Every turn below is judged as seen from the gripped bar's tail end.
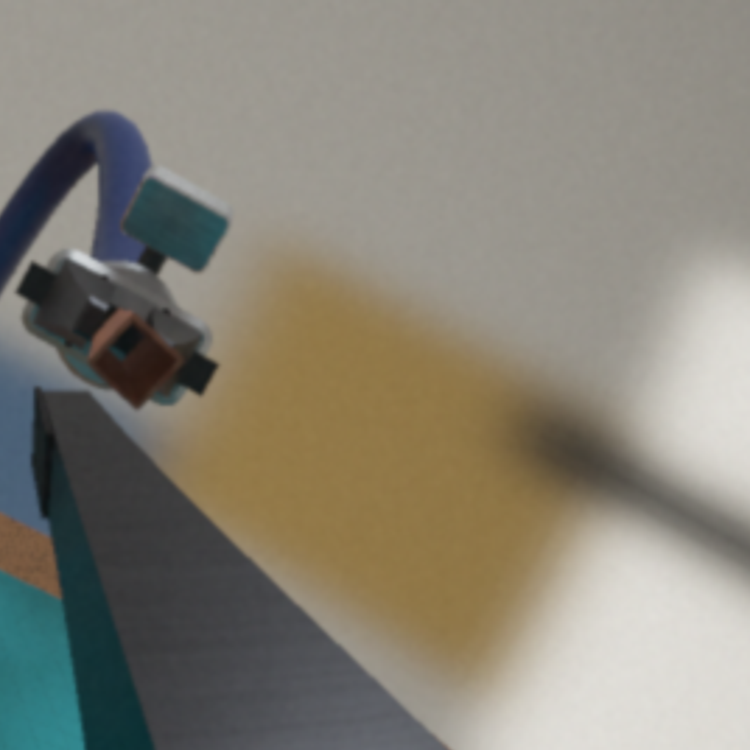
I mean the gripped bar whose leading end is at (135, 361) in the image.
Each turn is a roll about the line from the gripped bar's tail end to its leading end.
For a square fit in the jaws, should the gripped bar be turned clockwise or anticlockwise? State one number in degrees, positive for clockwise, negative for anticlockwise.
+14
